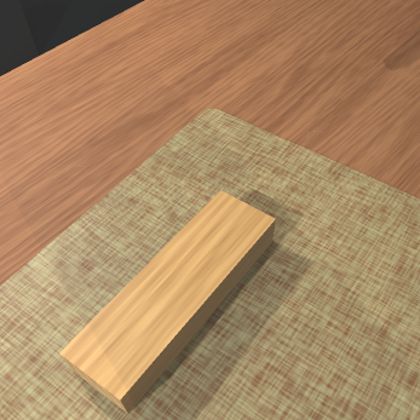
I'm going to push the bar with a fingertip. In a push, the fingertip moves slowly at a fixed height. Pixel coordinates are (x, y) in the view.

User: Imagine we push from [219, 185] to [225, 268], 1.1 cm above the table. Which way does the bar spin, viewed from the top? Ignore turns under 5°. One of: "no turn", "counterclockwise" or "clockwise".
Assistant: clockwise
